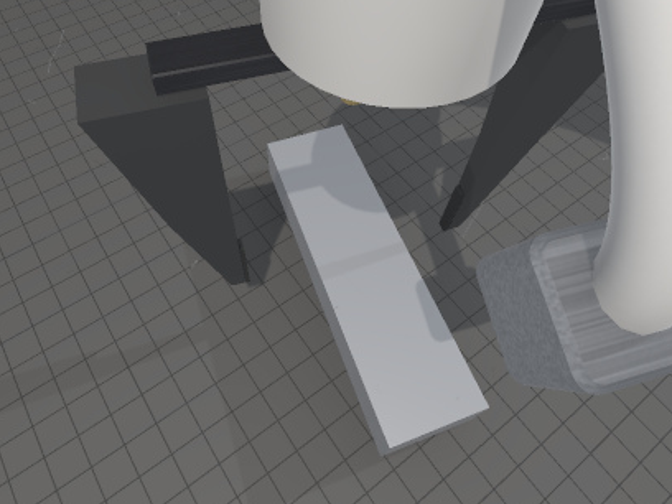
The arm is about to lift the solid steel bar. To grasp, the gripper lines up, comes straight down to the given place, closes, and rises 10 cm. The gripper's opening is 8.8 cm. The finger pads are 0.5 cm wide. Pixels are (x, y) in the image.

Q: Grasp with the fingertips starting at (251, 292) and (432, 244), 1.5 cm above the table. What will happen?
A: It's held firmly, and lifts cleanly.
